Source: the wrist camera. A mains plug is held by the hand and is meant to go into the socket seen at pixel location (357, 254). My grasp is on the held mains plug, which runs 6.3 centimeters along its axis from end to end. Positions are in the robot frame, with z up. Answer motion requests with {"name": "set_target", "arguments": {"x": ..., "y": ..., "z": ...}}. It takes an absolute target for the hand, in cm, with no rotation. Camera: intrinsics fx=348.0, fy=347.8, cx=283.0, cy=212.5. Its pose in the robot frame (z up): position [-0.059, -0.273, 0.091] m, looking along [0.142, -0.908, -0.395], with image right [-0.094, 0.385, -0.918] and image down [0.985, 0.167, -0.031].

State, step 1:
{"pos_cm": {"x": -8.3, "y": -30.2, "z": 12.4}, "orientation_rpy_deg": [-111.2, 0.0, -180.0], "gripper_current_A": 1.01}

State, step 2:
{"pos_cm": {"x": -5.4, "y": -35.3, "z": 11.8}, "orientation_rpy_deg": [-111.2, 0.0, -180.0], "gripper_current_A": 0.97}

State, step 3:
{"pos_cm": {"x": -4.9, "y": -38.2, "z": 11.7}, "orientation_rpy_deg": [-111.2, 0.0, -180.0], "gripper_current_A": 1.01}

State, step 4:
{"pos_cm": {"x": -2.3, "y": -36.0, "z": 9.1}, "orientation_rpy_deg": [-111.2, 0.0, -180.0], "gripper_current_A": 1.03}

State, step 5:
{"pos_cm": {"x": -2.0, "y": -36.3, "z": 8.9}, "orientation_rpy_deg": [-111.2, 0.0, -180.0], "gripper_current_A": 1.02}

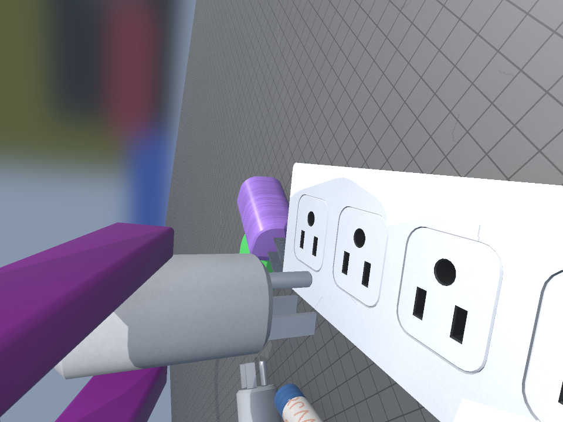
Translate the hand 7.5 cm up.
{"name": "set_target", "arguments": {"x": -2.0, "y": -36.3, "z": 16.4}}
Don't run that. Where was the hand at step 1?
{"x": -8.3, "y": -30.2, "z": 12.4}
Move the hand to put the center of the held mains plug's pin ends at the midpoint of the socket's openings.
{"name": "set_target", "arguments": {"x": -3.0, "y": -37.3, "z": 6.5}}
